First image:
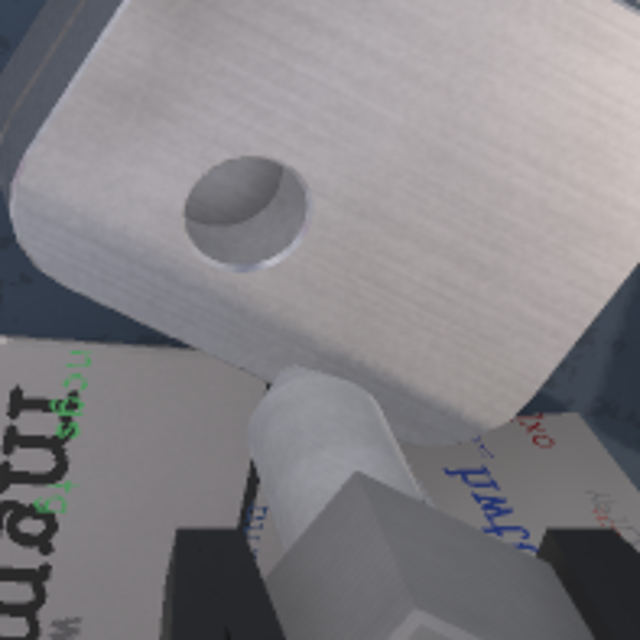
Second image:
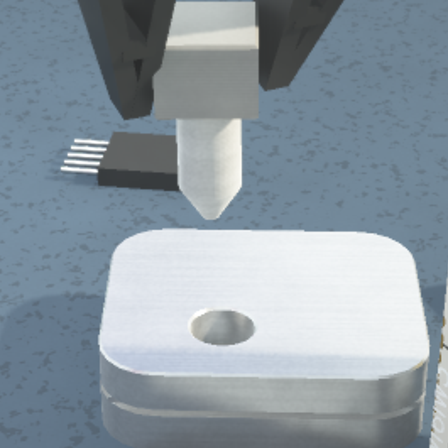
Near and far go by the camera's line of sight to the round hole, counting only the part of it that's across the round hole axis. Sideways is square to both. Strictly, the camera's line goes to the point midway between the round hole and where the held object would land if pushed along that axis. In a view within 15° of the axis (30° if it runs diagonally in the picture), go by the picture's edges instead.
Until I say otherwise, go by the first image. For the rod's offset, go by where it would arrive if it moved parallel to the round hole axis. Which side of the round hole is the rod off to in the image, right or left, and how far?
Left, 3.2 mm
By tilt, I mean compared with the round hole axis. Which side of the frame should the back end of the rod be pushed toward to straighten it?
Right
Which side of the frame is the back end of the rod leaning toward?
Left
